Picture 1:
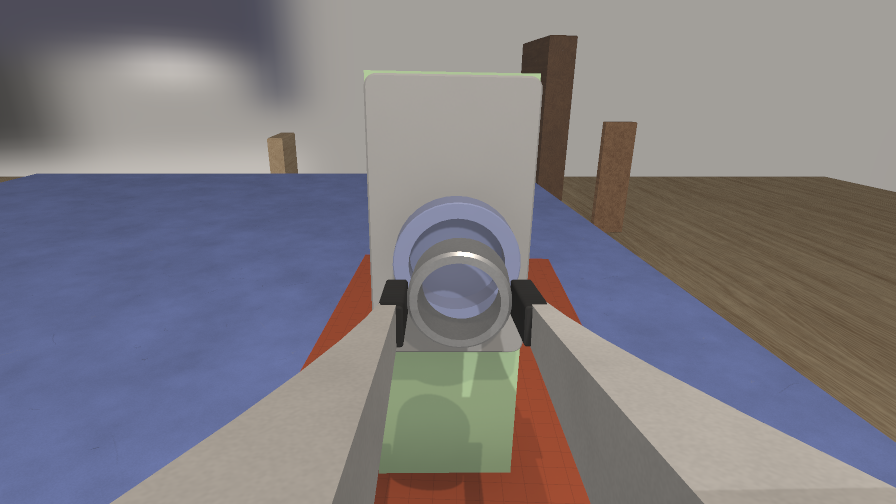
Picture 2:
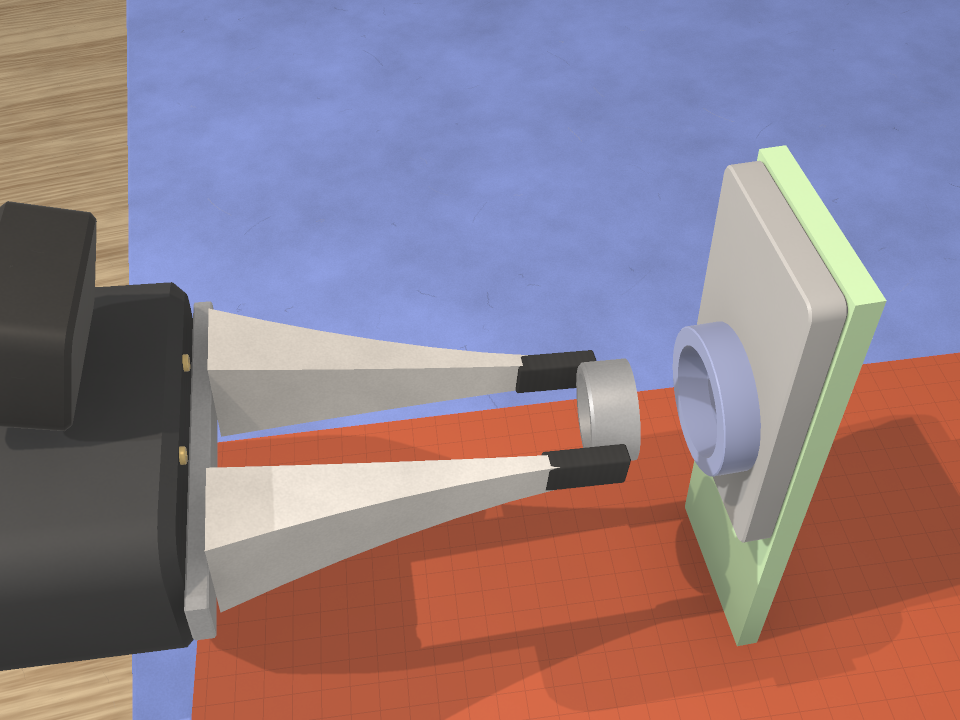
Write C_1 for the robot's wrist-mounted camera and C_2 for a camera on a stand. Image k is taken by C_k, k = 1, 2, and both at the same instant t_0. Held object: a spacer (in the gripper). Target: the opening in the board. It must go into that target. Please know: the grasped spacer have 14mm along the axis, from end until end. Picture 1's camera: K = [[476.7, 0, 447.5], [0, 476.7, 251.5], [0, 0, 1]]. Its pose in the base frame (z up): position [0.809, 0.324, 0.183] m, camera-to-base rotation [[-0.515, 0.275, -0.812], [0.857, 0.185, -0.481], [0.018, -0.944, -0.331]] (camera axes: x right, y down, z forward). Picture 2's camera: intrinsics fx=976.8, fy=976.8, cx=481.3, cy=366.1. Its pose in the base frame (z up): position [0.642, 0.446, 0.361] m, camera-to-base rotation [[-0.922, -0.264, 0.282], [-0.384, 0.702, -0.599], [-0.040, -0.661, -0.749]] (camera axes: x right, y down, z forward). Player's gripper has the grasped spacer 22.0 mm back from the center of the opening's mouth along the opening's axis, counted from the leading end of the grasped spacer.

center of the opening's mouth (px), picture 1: [457, 265]
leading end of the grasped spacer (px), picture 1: [460, 284]
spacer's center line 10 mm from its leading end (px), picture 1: [459, 296]
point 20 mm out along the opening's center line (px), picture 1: [459, 286]
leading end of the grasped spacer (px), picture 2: [629, 409]
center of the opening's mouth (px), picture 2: [696, 401]
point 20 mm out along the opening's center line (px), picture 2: [635, 411]
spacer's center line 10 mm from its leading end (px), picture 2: [598, 412]
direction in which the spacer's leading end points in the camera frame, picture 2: [1.00, -0.09, 0.03]
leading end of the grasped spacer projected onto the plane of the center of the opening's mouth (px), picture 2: [697, 398]
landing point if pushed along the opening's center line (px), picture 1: [457, 260]
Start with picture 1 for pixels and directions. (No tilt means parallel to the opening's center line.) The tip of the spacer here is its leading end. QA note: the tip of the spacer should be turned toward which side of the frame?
Left
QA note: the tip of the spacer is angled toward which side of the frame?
Right
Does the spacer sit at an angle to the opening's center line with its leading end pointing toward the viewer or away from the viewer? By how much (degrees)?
1 deg away
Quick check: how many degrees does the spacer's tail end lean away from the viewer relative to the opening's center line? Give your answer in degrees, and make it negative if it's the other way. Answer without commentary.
-1
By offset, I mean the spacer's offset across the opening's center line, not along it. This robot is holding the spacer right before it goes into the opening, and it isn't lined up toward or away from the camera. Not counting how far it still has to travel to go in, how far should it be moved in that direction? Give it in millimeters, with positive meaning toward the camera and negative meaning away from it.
-1.8 mm
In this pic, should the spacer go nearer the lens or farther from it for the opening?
Farther
